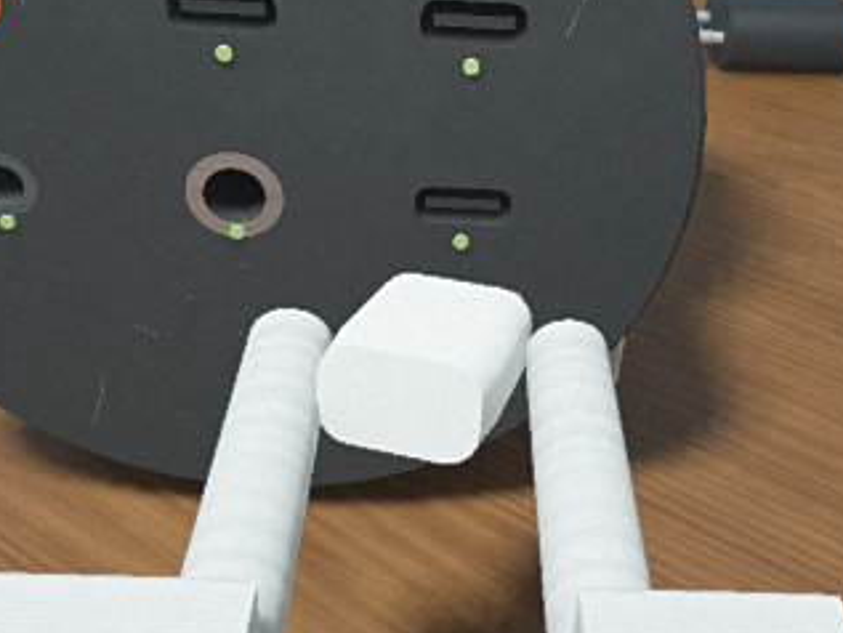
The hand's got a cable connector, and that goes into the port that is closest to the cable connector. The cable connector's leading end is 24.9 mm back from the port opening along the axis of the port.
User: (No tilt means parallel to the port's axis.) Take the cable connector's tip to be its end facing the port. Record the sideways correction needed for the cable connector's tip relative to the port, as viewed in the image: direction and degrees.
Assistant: Left, 14.9°

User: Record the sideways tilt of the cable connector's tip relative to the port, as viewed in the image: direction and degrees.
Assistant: Right, 14.9°

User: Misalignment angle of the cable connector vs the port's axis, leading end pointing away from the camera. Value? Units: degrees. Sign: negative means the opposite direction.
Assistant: 15.0

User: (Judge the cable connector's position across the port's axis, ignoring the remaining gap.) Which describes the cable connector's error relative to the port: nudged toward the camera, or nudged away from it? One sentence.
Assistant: It's nudged toward the camera.

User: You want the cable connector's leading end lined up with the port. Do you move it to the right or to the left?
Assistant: Left
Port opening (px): (463, 206)
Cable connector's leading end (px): (471, 303)
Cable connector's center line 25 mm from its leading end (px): (406, 391)
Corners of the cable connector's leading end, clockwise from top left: (421, 273), (527, 292), (522, 333), (418, 314)
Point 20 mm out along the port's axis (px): (462, 288)
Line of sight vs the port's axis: 30.2°
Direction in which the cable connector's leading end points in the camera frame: [0.23, -0.28, 0.93]
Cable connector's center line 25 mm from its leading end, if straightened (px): (473, 451)
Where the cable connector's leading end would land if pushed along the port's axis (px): (470, 199)
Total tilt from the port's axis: 21.0°
